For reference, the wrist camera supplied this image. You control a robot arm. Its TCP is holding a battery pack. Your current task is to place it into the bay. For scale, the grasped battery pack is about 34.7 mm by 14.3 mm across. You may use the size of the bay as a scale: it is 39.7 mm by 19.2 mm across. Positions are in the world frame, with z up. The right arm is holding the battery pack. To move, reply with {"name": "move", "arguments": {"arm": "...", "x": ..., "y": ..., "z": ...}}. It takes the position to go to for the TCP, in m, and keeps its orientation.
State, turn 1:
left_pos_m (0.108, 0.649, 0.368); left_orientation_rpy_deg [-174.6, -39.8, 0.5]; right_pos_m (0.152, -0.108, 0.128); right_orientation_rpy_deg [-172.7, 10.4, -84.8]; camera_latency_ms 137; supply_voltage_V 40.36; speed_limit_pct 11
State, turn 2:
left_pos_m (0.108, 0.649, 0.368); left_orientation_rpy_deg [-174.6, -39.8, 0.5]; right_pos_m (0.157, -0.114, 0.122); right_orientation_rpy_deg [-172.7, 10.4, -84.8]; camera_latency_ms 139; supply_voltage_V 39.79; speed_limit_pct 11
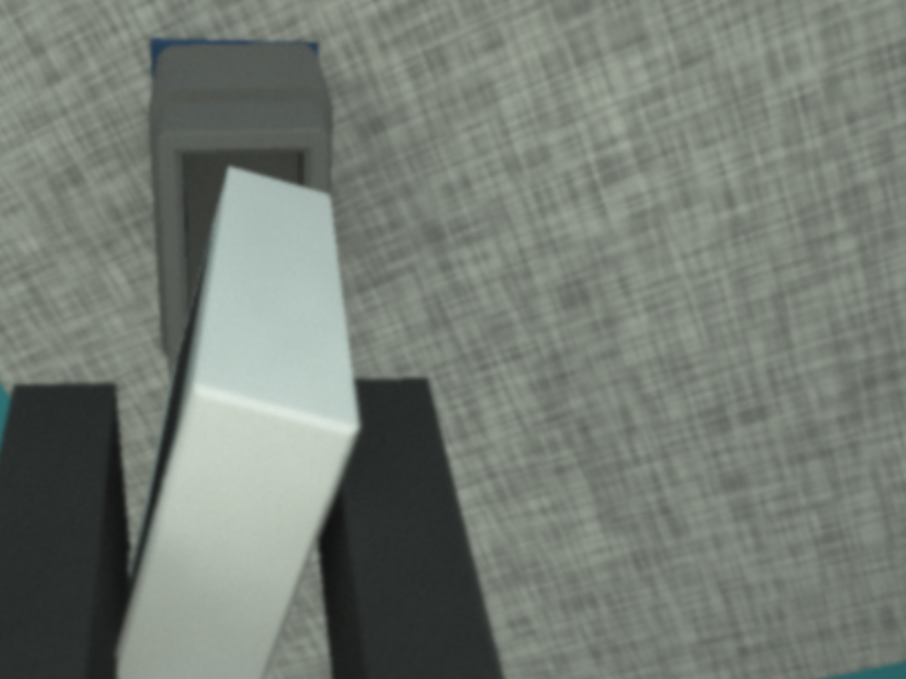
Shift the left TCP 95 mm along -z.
{"name": "move", "arguments": {"arm": "left", "x": 0.108, "y": 0.649, "z": 0.273}}
